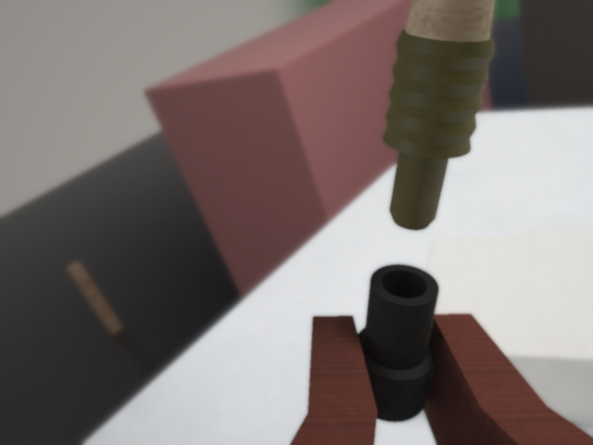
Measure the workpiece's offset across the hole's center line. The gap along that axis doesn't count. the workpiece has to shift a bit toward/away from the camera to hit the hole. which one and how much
toward, 1.4 mm

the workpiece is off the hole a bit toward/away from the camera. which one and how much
away, 1.4 mm

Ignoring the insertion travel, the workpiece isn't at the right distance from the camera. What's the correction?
Bring it closer to the camera.

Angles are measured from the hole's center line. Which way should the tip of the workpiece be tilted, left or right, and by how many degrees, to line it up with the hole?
Right, 2 degrees

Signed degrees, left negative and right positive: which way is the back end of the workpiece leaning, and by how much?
+2°
